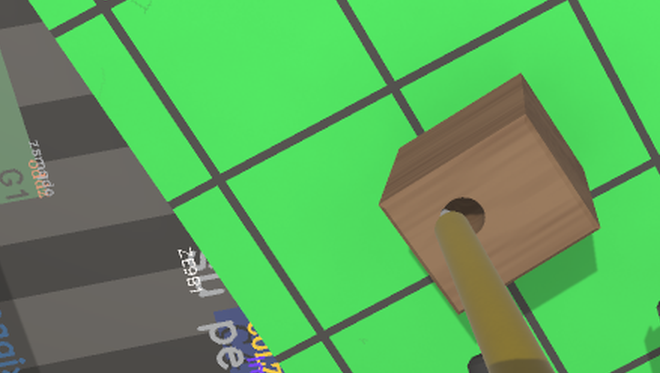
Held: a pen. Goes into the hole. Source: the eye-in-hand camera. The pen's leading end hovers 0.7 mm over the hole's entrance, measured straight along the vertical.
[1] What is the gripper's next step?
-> Tilt the pen's tail end 8.6° left and 10.7° farther from the camera, pivoting on its leading end. Move the pen 4.7 mm right and 1.6 mm farther from the camera. Then push it straight in.
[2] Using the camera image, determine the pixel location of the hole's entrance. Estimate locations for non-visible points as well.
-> [463, 217]
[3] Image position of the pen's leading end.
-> [443, 210]
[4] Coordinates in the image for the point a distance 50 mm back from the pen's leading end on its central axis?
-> [475, 277]
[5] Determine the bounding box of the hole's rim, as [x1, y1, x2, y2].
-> [441, 197, 485, 238]
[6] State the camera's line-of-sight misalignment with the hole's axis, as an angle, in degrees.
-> 23.3°
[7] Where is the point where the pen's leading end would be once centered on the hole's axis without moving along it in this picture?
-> [463, 219]
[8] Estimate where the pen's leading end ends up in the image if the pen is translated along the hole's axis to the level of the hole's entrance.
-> [443, 209]
